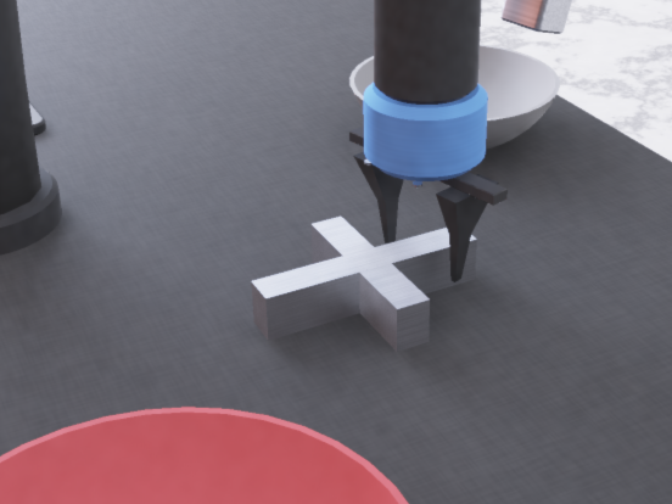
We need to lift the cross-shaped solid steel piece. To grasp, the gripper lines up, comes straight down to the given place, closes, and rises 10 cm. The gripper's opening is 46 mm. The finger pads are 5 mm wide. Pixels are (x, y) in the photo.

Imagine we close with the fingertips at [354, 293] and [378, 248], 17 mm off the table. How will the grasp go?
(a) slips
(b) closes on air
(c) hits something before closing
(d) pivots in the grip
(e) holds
e
